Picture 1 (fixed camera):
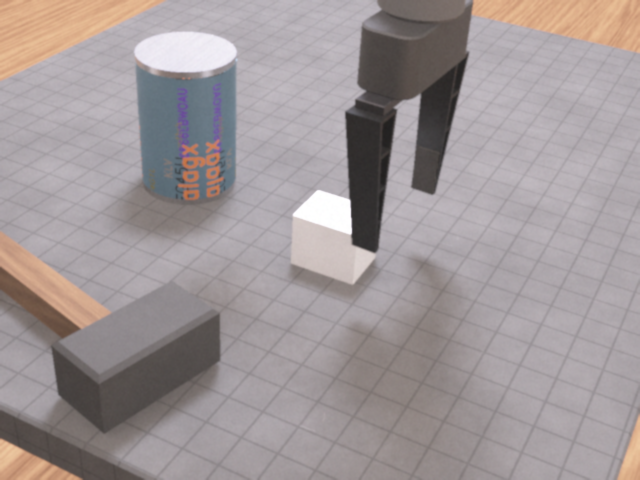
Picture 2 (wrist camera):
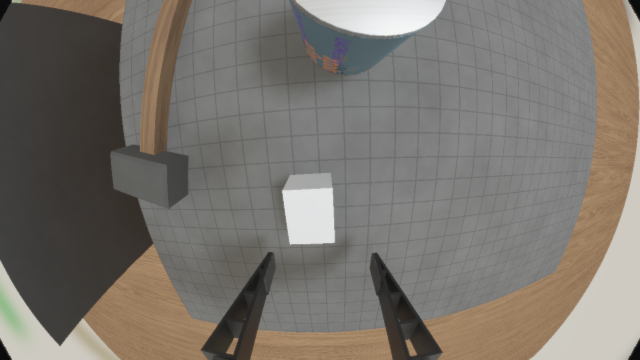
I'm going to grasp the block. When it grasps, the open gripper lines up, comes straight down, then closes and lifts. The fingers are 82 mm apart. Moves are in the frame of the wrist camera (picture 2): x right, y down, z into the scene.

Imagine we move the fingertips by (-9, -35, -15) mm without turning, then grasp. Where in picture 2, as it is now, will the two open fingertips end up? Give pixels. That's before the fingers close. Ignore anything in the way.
(257, 223) and (364, 225)

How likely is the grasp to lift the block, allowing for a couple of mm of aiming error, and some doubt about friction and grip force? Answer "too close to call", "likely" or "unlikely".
unlikely
